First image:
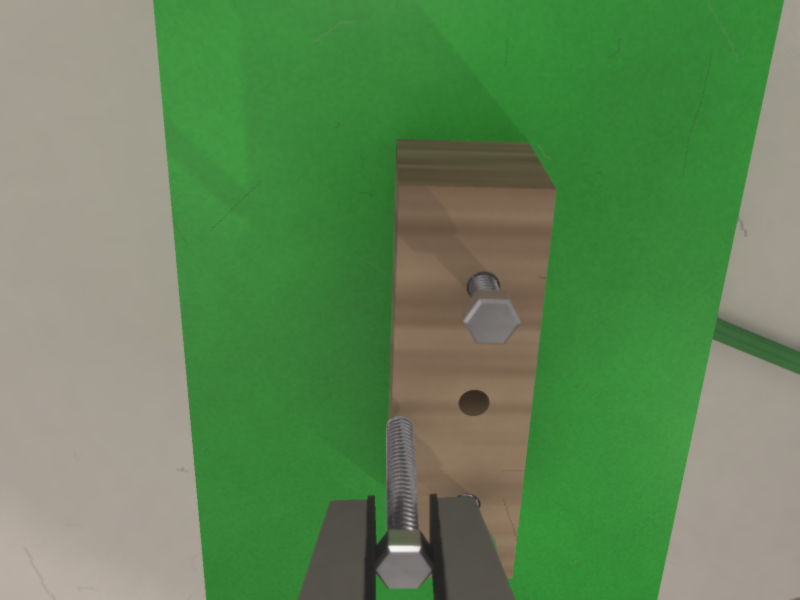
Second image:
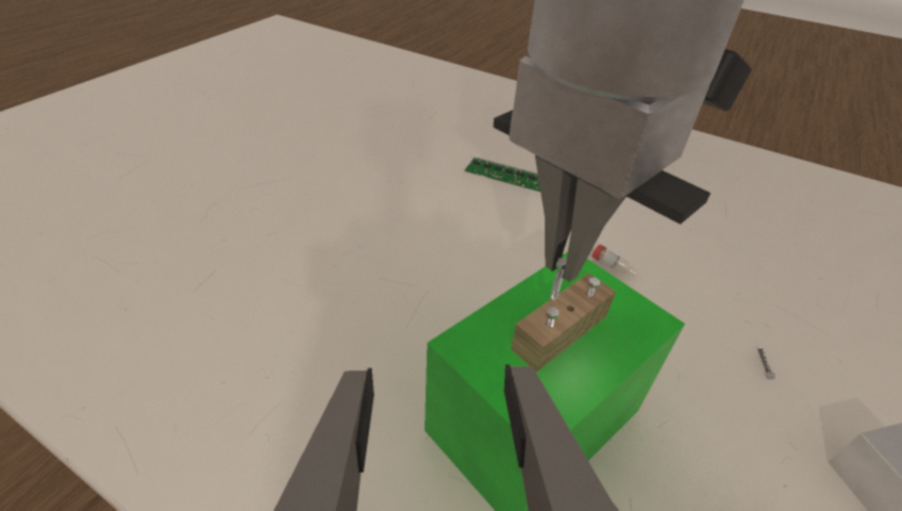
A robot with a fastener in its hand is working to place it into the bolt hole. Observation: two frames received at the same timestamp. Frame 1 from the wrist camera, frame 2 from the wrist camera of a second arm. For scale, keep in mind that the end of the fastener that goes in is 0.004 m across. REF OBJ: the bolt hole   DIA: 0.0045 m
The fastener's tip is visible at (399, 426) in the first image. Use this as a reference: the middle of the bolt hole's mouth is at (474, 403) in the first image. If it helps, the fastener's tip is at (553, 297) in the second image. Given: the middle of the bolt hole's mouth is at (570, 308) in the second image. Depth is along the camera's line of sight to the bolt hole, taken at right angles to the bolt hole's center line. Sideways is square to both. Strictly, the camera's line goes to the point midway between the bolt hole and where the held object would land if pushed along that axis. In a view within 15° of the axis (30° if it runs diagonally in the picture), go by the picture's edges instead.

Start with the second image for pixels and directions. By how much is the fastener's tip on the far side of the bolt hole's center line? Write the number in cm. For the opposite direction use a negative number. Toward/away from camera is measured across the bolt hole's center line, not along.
0.25
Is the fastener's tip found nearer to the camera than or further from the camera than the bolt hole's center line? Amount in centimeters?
0.25 cm further
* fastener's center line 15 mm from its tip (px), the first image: (401, 492)
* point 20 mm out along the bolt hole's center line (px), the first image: (489, 490)
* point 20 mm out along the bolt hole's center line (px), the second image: (577, 284)
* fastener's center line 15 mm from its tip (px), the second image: (558, 279)
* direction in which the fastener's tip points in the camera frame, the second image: [-0.04, 0.75, 0.66]
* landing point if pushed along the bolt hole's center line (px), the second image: (553, 300)
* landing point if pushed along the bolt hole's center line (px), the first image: (399, 418)
